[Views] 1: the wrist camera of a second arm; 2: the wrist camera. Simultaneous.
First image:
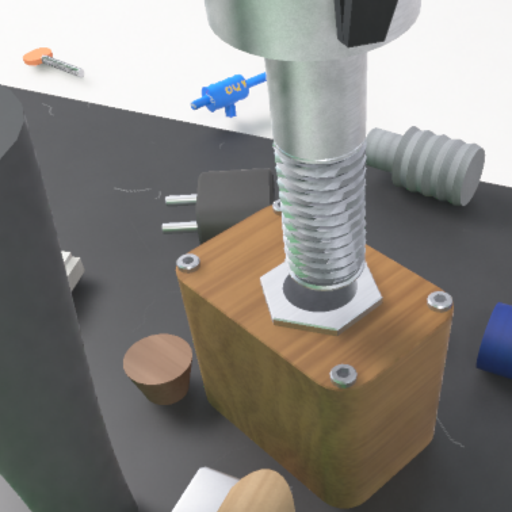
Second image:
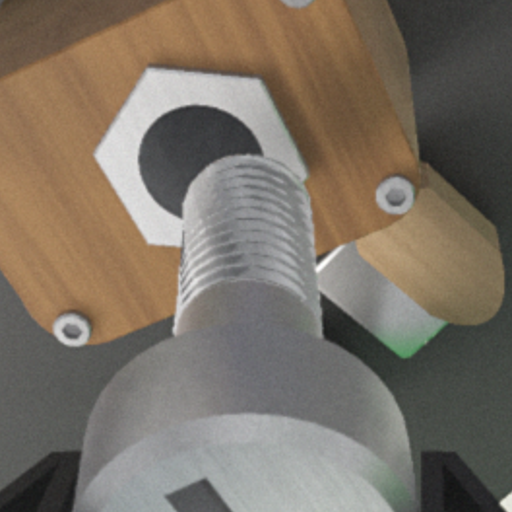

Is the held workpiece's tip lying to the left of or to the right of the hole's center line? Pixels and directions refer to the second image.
Right

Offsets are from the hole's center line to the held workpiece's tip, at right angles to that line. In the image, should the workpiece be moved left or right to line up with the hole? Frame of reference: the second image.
Left

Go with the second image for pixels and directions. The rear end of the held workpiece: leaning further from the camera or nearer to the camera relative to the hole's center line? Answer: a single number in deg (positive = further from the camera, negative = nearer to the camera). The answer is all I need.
+1

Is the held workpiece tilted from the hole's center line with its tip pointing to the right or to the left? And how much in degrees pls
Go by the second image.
3 degrees left

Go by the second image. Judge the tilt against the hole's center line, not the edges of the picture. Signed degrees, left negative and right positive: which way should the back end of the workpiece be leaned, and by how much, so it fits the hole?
-3°

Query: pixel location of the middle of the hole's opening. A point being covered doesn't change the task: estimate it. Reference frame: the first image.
(320, 286)

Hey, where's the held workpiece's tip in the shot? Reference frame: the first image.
(325, 264)

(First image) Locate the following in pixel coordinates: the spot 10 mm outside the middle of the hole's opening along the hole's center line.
(318, 257)

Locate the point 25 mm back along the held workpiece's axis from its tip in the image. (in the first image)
(321, 179)

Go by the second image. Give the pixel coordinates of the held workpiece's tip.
(248, 211)

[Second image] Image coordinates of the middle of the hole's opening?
(202, 166)

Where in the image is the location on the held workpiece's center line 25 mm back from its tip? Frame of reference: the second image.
(248, 297)

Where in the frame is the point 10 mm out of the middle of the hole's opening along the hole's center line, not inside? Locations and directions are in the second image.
(196, 193)

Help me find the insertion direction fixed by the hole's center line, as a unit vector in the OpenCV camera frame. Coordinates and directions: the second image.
[-0.05, -0.62, 0.78]

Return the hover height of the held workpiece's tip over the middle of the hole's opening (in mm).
13.9

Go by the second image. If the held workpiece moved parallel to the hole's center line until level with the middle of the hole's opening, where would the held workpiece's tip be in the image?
(253, 172)

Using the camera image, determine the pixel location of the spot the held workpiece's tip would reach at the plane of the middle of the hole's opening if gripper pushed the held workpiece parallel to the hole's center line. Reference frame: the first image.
(327, 306)

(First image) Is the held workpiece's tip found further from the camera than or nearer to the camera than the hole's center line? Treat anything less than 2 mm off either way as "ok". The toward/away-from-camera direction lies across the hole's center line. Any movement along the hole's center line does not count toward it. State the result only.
Nearer

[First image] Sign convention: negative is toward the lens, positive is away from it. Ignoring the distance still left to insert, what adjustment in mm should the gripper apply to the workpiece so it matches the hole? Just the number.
8.0
